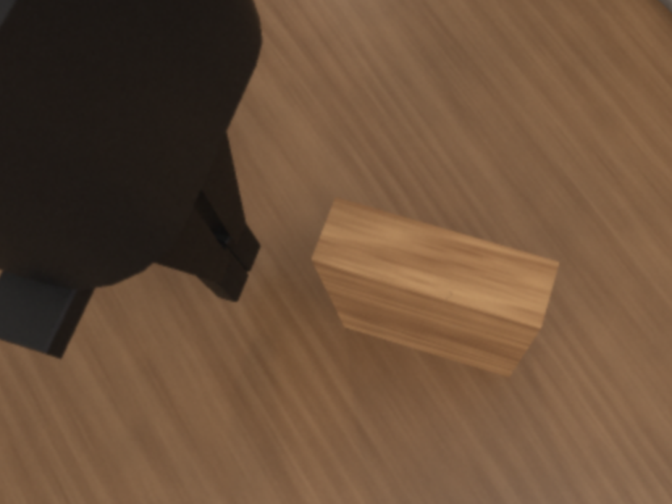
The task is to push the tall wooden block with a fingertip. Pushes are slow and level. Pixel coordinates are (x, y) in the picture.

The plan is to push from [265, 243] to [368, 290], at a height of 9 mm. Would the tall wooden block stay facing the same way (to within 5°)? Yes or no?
Yes
